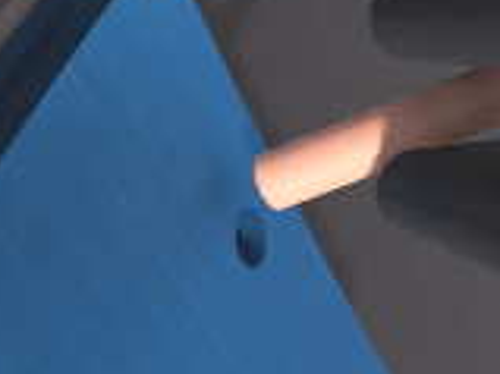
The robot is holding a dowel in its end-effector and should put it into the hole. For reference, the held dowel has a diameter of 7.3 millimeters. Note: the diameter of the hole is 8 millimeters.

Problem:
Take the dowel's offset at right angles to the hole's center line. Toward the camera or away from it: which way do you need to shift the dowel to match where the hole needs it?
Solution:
Away
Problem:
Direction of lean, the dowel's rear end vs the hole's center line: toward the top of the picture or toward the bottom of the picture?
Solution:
Up
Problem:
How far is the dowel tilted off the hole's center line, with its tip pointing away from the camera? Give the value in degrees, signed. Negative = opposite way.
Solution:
-10
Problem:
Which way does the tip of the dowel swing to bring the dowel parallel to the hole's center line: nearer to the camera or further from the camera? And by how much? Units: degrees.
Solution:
Further, 10°
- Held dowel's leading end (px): [264, 184]
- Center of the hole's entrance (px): [251, 237]
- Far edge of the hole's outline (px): [265, 235]
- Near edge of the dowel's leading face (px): [256, 182]
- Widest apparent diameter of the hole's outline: 63 px
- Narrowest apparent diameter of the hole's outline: 30 px
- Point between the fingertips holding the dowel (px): [462, 99]
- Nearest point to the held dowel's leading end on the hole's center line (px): [277, 236]
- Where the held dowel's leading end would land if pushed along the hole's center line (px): [237, 186]
